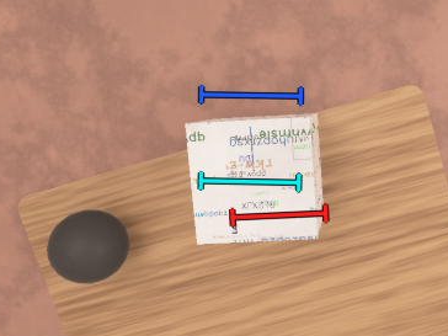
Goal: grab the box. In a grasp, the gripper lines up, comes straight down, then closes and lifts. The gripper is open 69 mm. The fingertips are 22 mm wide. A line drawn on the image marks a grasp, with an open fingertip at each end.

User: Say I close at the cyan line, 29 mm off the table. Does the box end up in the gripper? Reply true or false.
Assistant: false
